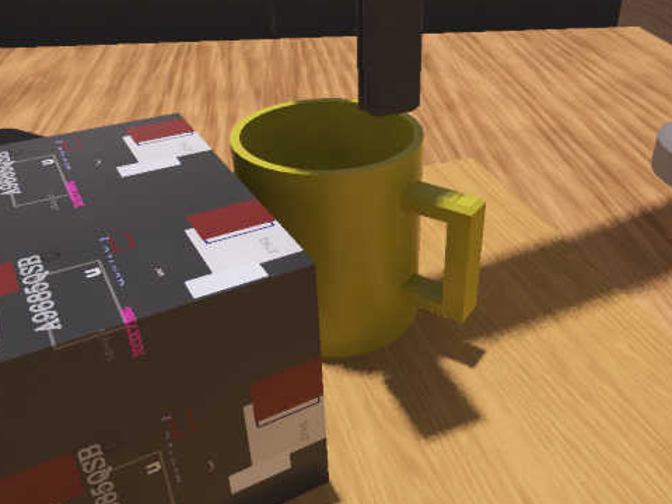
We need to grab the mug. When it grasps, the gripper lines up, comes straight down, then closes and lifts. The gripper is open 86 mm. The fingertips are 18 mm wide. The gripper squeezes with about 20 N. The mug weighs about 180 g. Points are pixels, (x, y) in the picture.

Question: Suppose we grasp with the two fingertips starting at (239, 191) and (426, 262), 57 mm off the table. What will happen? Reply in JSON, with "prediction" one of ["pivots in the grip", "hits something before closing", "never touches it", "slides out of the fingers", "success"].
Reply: {"prediction": "hits something before closing"}
